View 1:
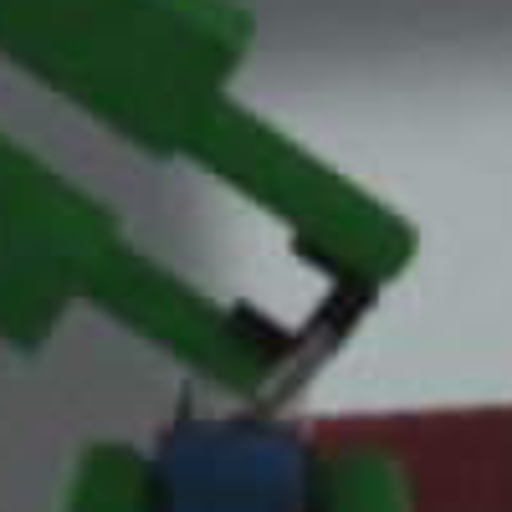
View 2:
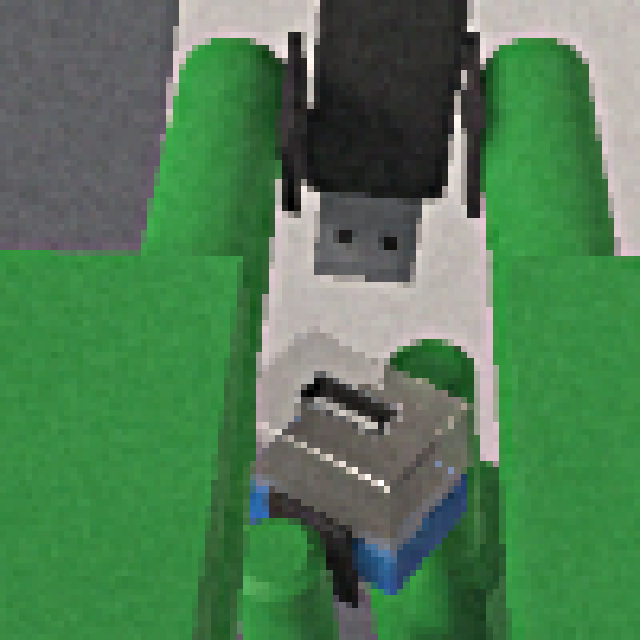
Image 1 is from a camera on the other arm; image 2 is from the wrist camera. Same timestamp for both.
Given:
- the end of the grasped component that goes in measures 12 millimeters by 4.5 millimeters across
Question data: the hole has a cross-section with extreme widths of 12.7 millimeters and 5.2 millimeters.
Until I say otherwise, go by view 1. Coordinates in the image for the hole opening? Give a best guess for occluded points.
(248, 447)
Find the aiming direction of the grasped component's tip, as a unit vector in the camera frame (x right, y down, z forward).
[-0.34, 0.38, -0.86]
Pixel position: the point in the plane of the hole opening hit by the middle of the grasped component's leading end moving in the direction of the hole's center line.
(275, 450)
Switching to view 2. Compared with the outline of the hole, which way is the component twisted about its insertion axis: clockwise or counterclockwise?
It's twisted counterclockwise.
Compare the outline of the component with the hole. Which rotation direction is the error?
Counterclockwise
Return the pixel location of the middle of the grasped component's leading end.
(362, 271)
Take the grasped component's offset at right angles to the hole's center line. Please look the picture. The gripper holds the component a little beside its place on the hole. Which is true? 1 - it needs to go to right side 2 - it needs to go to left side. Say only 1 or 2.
2
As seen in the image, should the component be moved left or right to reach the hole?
Left
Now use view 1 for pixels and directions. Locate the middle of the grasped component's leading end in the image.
(288, 383)
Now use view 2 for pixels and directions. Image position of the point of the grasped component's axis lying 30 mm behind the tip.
(389, 43)
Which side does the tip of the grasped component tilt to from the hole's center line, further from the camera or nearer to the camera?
nearer
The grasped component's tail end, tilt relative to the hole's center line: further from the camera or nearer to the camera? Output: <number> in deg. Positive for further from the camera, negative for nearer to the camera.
+11.1
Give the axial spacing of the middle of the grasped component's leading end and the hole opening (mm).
20.0 mm
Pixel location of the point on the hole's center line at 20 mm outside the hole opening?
(344, 290)
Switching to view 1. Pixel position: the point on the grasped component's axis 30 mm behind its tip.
(341, 307)
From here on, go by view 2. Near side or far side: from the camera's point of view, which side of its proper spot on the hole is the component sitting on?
Far side
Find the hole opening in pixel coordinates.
(348, 404)
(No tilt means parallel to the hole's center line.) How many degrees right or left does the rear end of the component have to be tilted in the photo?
7.1° left.
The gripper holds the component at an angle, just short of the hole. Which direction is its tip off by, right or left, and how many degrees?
Left, 7.1 degrees
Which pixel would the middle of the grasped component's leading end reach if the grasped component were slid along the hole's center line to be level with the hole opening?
(365, 384)
